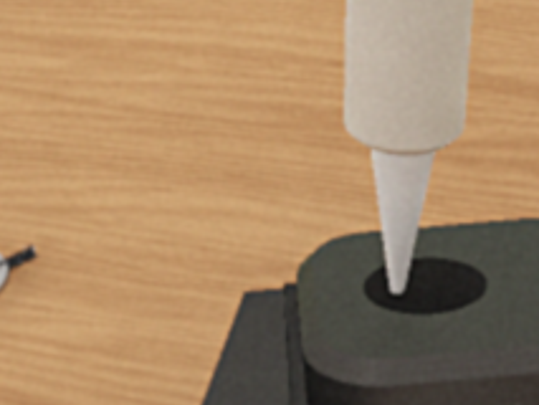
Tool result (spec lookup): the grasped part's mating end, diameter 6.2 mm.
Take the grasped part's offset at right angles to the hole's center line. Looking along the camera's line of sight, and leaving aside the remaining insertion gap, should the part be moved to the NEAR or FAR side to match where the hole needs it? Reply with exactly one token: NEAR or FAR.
FAR
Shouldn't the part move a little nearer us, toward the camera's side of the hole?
No
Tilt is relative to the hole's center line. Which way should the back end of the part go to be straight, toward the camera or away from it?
Away from the camera, by 7.6°.
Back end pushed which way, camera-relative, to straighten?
Away from the camera.
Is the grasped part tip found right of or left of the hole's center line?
Left
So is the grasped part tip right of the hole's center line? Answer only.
No
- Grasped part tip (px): (397, 289)
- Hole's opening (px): (425, 284)
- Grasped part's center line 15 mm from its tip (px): (403, 150)
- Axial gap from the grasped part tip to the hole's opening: 2 mm
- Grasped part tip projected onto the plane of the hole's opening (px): (398, 305)
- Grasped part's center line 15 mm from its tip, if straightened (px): (389, 141)
